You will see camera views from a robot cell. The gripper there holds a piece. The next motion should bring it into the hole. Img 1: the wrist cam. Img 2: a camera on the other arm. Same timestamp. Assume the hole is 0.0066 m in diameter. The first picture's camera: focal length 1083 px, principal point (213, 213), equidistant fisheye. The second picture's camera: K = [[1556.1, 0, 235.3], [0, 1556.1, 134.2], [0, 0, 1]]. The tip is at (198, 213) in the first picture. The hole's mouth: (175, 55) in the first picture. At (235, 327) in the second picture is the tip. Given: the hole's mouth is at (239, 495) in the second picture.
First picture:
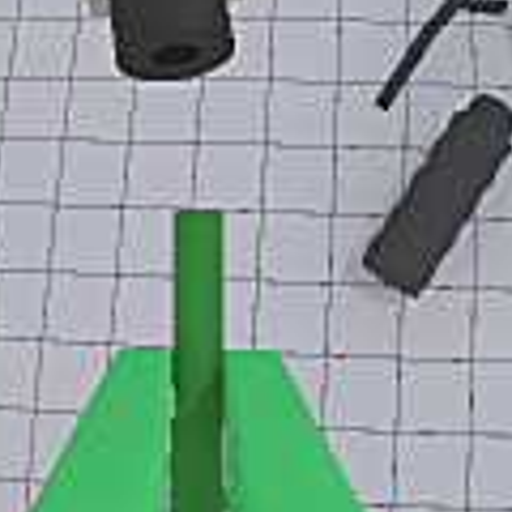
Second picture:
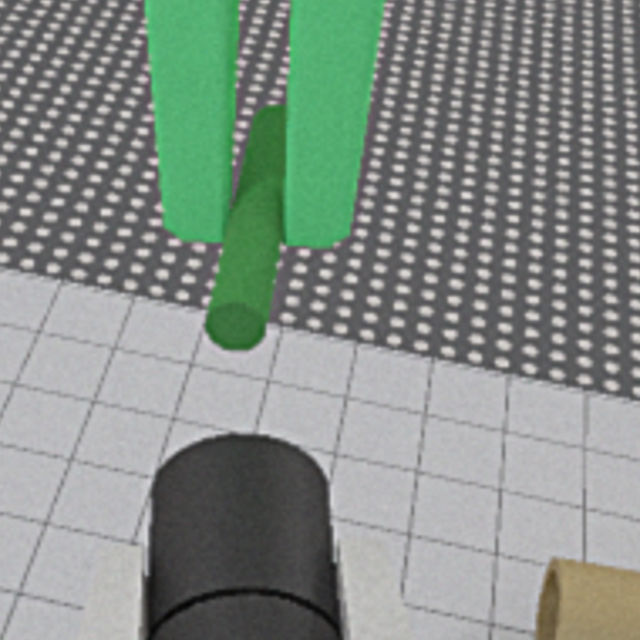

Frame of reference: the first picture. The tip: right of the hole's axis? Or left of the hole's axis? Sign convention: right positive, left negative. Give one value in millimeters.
-0.1
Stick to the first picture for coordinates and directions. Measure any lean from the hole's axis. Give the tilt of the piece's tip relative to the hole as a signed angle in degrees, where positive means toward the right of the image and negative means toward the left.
+8°
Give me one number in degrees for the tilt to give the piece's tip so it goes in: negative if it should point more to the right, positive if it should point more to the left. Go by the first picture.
+8°
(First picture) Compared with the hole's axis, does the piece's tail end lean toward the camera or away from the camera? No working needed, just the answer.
away
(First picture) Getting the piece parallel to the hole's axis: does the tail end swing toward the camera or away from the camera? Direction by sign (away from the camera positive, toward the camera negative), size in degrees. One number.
-6
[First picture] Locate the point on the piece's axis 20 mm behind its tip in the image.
(197, 371)
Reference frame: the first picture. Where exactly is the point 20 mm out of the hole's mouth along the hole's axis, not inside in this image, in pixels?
(196, 195)
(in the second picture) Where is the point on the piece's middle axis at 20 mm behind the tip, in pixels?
(257, 222)
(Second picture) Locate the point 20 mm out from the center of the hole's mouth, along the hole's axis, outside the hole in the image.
(234, 342)
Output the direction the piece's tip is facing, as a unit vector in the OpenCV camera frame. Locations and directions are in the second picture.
[-0.12, 0.48, -0.87]
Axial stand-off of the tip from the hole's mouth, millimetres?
22.3 mm
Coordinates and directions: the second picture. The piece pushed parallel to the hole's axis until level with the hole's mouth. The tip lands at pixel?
(240, 496)
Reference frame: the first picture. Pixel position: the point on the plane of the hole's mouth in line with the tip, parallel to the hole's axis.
(175, 55)
